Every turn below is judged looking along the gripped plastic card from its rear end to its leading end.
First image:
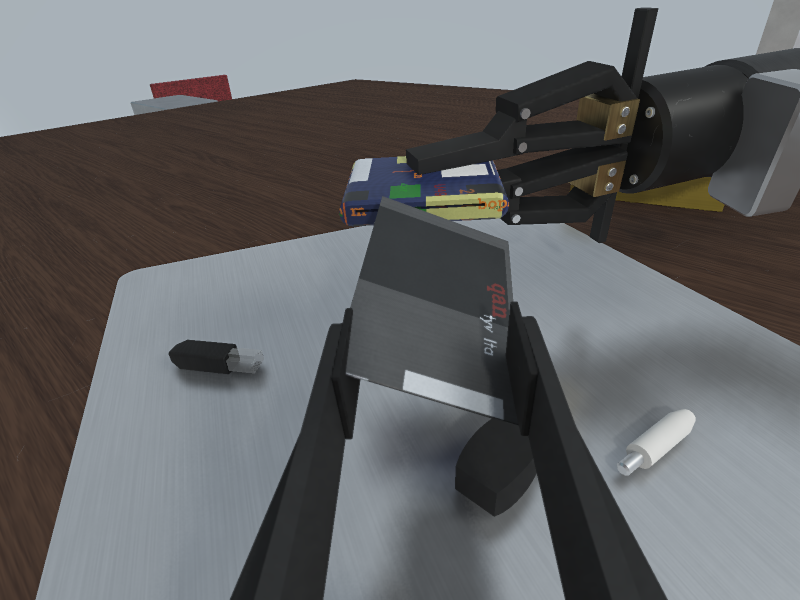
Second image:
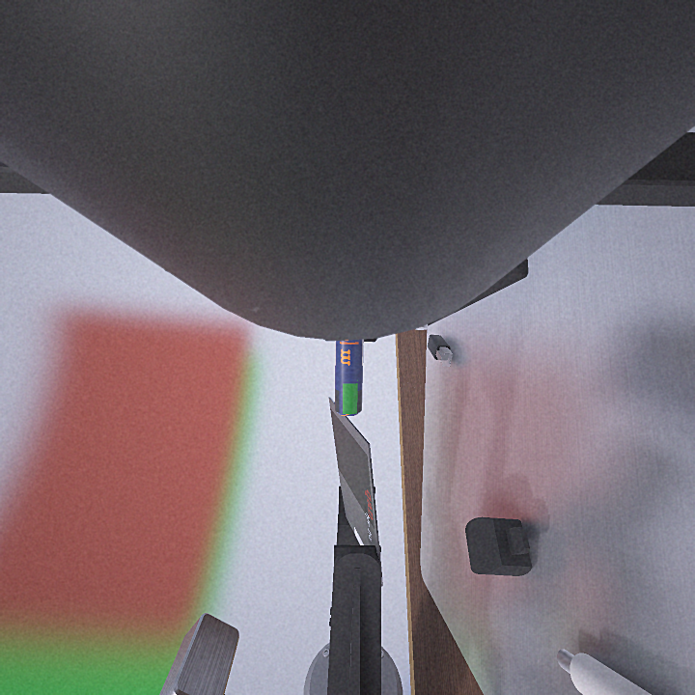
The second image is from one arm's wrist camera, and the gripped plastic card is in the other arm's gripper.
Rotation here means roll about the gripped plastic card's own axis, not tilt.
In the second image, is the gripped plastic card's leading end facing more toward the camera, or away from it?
toward
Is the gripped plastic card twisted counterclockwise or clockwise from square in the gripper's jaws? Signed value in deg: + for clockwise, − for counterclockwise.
23
